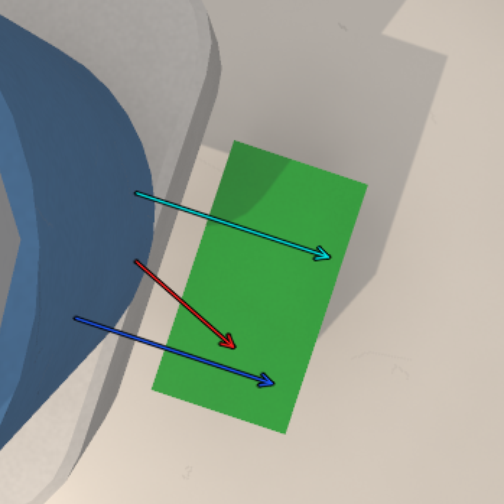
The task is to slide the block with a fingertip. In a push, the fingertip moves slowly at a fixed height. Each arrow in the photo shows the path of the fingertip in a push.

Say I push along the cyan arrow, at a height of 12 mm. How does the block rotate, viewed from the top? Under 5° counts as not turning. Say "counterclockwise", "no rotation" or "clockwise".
clockwise
